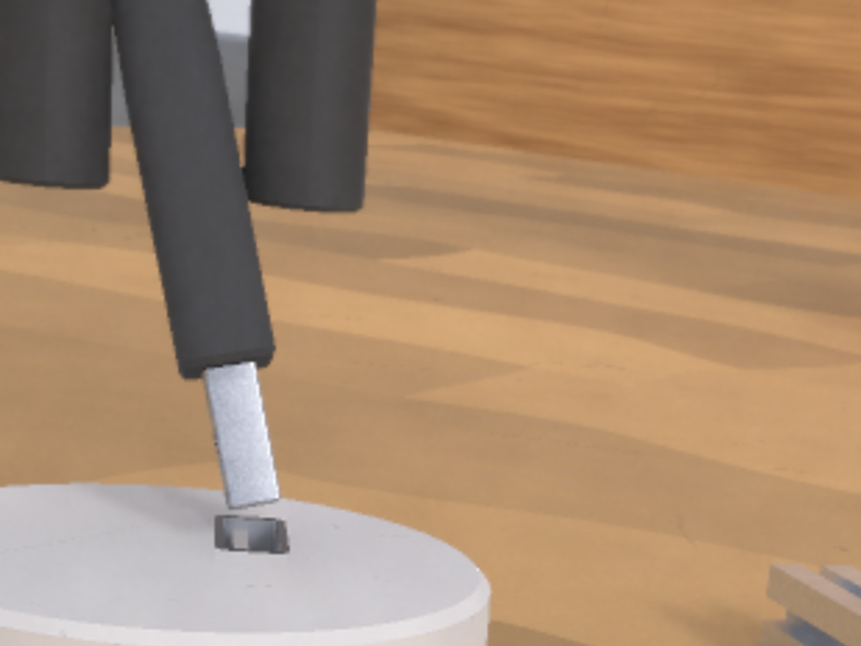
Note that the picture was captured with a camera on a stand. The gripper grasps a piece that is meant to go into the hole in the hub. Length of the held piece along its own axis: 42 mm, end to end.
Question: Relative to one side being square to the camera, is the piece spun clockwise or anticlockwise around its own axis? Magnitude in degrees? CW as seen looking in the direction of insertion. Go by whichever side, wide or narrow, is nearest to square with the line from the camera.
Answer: 2 degrees anticlockwise
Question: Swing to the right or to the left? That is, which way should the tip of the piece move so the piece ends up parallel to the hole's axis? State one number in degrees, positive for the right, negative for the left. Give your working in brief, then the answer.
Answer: Tip at (254, 505)
30 mm back along its center line: (186, 155)
If it were straight, that would be at (271, 149)
The difference has a component of 86.0 px to the left
At about 11.99 px/mm, that's 86.0 / 11.99 = 7.2 mm
Its rear end leans asin(7.2 / 30) = 14° that way, so its tip points to the right
Answer: -14
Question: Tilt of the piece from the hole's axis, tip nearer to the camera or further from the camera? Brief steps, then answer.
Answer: If it were straight, the piece would be seen about 78° from end-on
It's seen about 91° from end-on
Its rear end leans 91 - 78 = 13° further from the camera, so its tip points nearer to the camera
Answer: nearer
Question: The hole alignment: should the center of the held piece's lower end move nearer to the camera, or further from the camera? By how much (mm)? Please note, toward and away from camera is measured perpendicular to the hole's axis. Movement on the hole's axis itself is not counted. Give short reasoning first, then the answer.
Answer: Tip at (254, 505), hole at (251, 534)
Gap along the axis ≈ 3.2 mm
Pushed straight in, it lands at (252, 540)
Its miss has a component of 6.7 px nearer to the camera
Scale that way ≈ 2.52 px/mm
Offset = 6.7 / 2.52 = 2.7 mm
Answer: 2.7 mm further
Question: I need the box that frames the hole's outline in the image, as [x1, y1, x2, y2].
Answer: [223, 517, 280, 552]
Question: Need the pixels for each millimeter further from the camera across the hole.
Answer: 2.5
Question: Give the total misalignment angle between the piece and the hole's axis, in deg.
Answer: 19
